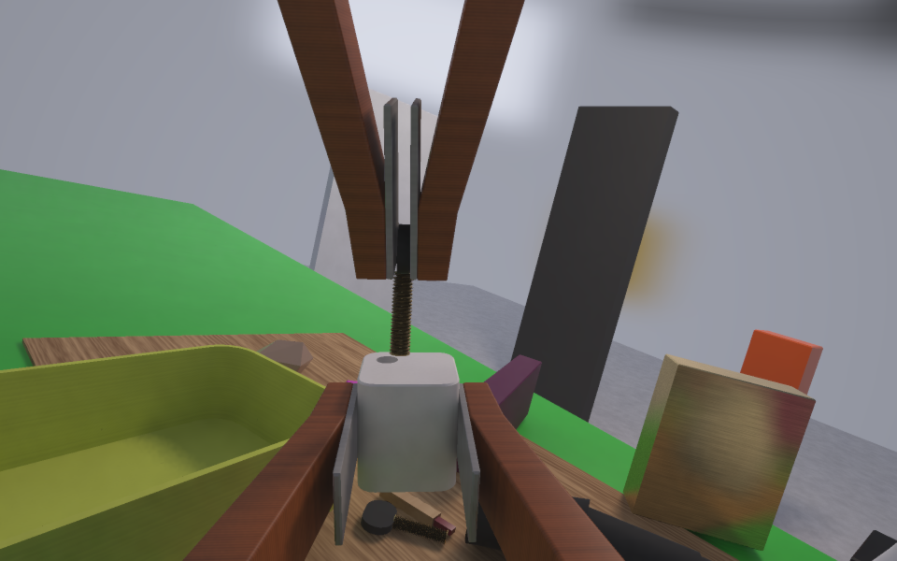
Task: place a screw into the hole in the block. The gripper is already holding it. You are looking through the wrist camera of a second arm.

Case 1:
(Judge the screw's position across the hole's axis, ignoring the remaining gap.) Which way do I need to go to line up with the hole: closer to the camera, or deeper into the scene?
Deeper into the scene.
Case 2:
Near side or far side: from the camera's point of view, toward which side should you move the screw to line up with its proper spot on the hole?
Far side
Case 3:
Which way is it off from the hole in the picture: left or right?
Right
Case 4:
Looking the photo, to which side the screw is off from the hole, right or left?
Right
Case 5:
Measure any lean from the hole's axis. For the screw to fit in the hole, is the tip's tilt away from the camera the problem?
No
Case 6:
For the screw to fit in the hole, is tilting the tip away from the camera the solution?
Yes
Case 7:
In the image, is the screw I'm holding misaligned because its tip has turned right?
No
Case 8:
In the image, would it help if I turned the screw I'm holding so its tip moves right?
Yes
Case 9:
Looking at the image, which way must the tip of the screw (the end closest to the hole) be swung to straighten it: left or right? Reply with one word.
right
